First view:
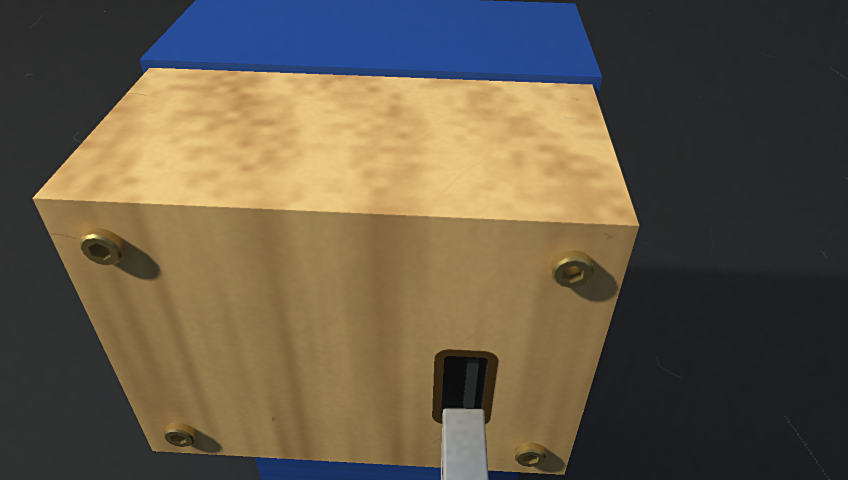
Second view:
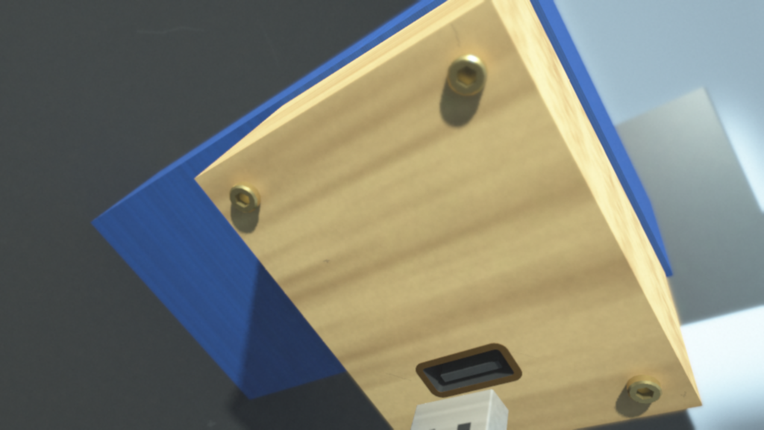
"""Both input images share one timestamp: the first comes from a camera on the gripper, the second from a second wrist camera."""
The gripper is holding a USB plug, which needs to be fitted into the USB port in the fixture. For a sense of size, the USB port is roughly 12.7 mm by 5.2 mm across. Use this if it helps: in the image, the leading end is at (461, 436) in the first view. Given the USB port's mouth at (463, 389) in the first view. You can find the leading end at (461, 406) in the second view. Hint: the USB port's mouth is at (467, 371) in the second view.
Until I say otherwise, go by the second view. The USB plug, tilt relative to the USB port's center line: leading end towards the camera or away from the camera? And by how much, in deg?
Towards, 3 degrees
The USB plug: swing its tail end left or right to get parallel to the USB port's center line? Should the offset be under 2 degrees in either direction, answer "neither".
neither
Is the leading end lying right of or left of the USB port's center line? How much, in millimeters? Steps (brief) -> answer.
Leading end at (461, 406), USB port at (467, 371)
Gap along the axis ≈ 6.7 mm
Pushed straight in, it lands at (467, 370)
Its miss has a component of 0.3 px right
Scale that way ≈ 7.04 px/mm
Offset = 0.3 / 7.04 = 0.0 mm
=> 0.0 mm
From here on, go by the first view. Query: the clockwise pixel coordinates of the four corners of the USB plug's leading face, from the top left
(442, 407), (484, 407), (478, 463), (440, 462)
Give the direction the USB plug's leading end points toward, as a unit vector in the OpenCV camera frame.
[0.02, -0.67, 0.74]
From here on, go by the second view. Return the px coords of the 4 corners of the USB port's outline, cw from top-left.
(421, 369), (498, 348), (515, 374), (438, 392)
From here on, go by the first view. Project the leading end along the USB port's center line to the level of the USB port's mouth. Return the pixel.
(461, 388)
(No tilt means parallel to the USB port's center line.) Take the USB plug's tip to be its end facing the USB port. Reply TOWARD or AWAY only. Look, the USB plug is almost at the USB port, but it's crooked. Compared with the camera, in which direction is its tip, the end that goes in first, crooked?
TOWARD
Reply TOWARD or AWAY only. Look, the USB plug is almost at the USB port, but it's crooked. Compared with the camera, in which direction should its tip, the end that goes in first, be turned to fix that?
AWAY
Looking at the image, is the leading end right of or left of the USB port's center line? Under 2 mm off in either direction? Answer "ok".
ok
